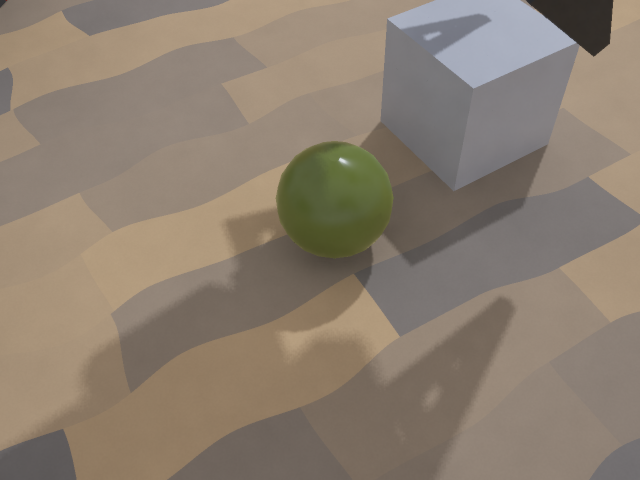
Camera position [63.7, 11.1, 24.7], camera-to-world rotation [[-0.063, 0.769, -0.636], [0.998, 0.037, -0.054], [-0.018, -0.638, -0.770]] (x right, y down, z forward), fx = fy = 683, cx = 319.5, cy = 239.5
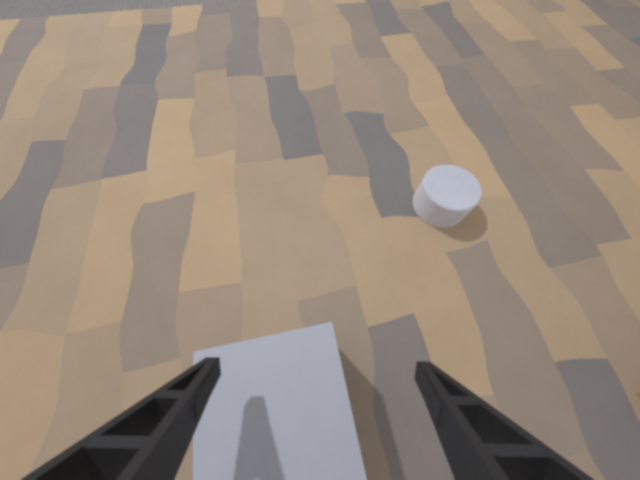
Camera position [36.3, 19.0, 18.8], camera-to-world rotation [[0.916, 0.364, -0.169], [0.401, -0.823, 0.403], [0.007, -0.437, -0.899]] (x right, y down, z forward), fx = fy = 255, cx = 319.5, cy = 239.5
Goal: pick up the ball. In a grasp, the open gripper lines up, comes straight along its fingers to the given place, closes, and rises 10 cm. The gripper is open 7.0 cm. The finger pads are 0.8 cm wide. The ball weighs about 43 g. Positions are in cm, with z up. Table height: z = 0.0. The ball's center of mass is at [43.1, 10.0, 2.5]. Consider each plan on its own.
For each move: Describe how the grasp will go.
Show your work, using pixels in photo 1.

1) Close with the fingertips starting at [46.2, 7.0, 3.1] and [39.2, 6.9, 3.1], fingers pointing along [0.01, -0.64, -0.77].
Open fingertips: [257, 242] and [273, 128]
Their height above the table: 3.1 cm
Way in: clear.
The fingers overlap it by 2.5 cm from their tips.
They meet a corner or a slope.
That's too steep for friction to hold.
Answer: It slips out as the fingers close.

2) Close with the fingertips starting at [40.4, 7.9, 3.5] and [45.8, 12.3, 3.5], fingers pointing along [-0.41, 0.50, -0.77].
Open fingertips: [291, 141] and [388, 234]
Their height above the table: 3.5 cm
Way in: clear.
The fingers overlap it by 1.9 cm from their tips.
Width at the pads: 4.8 cm
Once gripped, the pads press on it about 15° from head-on.
Weight: about 43 g
Center of mass: [334, 200]
The pads can hold that.
Answer: It's held firmly, and lifts cleanly.

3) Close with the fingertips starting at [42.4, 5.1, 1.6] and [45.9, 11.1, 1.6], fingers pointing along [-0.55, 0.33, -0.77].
Open fingertips: [229, 198] and [357, 264]
Their height above the table: 1.6 cm
Way in: clear.
The fingers overlap it by 1.5 cm from their tips.
They only catch its edge, so the first finger pushes it aside.
Answer: A finger catches its edge, and pushes it aside.

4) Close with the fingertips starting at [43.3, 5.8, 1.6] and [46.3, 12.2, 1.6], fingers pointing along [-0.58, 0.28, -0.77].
Open fingertips: [242, 214] and [381, 273]
Their height above the table: 1.6 cm
Way in: clear.
The fingers overlap it by 1.3 cm from their tips.
They only catch its edge, so the first finger pushes it aside.
Answer: A finger catches its edge, and pushes it aside.

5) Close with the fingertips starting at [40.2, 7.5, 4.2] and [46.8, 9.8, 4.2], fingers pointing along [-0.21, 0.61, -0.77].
Open fingertips: [282, 125] and [323, 239]
Their height above the table: 4.2 cm
Way in: clear.
The fingers overlap it by 0.4 cm from their tips.
They meet a corner or a slope.
That's too steep for friction to hold.
Answer: It slips out of the fingers as they lift.

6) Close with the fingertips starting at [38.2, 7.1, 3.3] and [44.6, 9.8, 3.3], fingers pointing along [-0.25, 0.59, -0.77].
Open fingertips: [279, 113] and [327, 214]
Their height above the table: 3.3 cm
Way in: a finger hits the ball at [310, 207].
Answer: A finger hits the ball on the way in.
